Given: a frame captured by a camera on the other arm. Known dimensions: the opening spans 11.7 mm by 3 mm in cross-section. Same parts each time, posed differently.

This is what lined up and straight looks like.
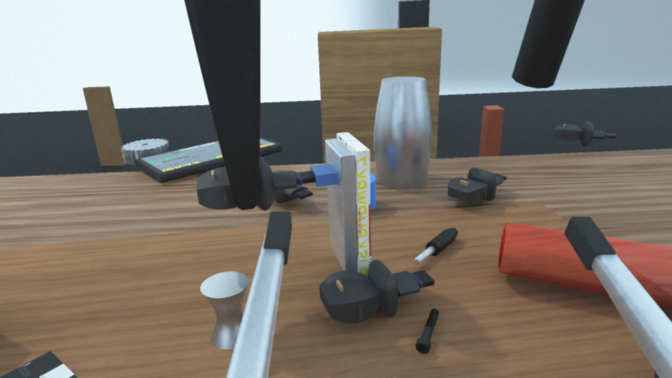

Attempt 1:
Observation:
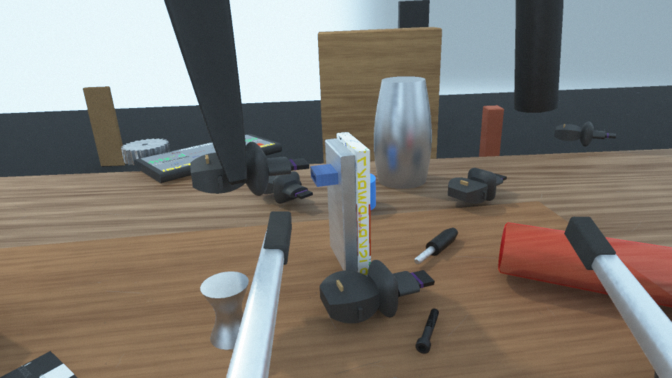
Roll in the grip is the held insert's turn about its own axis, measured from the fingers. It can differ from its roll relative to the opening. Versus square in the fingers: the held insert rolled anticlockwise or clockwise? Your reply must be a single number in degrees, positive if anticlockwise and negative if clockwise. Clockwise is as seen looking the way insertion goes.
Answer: -18
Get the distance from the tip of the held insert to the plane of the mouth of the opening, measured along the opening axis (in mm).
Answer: 2.2 mm

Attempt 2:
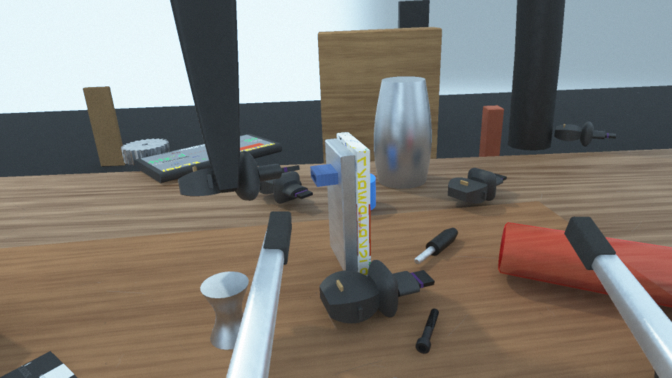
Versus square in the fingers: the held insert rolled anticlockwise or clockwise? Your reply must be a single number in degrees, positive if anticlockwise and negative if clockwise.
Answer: 0
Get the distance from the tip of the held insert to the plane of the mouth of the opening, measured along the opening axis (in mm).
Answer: 7.9 mm

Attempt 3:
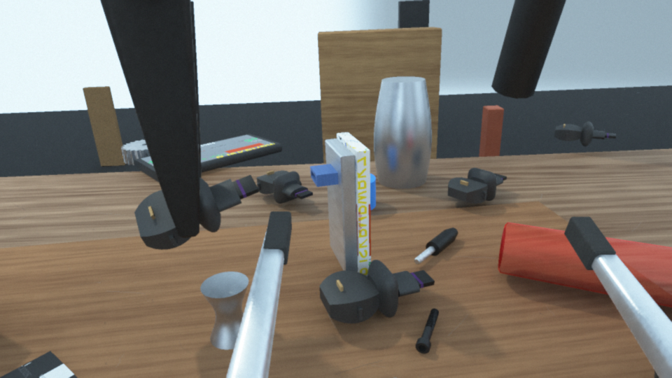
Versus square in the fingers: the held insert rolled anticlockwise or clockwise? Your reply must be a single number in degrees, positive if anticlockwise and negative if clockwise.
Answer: -24
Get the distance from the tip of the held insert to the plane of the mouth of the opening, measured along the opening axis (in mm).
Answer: 28.7 mm

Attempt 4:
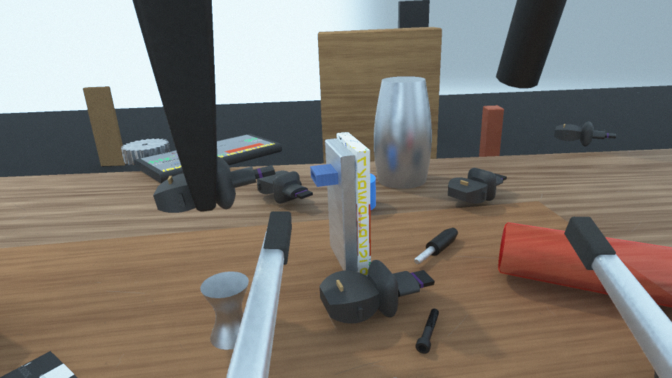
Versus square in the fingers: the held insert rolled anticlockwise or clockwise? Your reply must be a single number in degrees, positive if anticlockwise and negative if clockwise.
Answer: 5
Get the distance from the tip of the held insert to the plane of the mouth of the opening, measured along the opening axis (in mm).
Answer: 18.9 mm

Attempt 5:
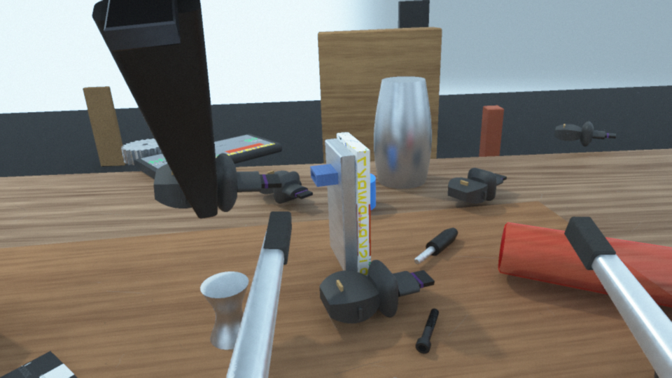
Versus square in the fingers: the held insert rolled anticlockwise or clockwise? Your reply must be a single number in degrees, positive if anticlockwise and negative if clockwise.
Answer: 19
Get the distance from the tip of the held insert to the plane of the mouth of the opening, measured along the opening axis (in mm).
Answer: 17.3 mm

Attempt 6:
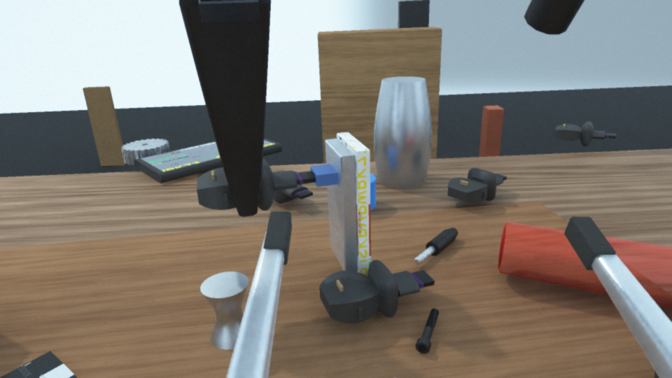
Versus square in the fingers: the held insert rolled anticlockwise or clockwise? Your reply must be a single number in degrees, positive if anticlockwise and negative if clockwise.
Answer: 16
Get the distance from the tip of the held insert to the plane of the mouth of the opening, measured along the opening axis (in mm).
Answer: 0.2 mm

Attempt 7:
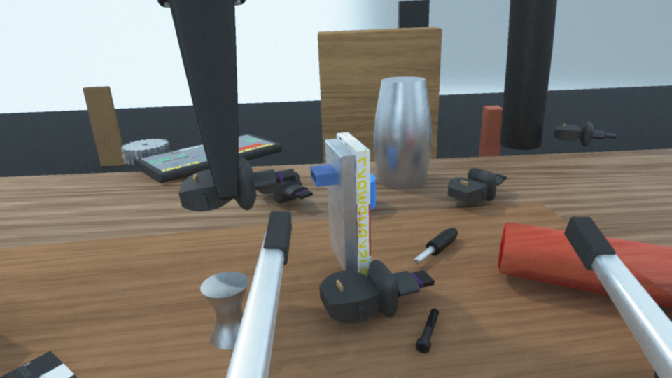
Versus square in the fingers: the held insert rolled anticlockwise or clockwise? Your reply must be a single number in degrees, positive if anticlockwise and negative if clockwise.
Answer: -18
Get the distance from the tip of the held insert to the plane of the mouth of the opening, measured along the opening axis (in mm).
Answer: 8.5 mm
